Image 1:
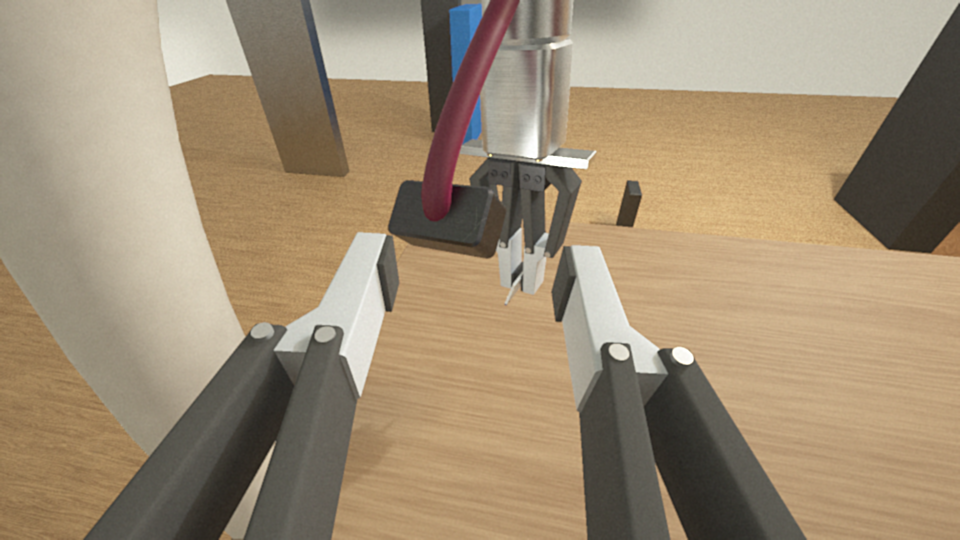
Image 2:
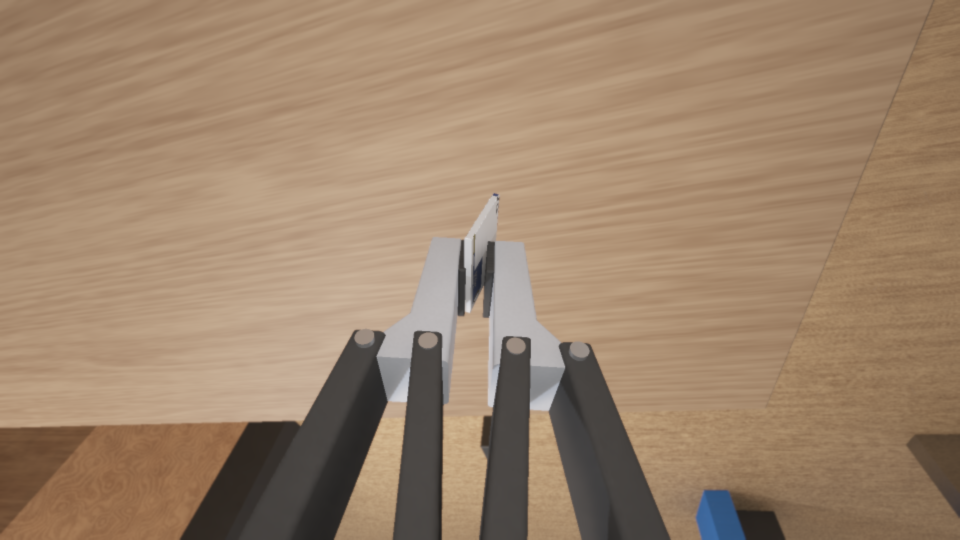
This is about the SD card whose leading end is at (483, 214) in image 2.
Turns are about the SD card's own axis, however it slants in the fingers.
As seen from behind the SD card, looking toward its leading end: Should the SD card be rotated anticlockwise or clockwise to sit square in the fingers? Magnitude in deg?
18.6° clockwise
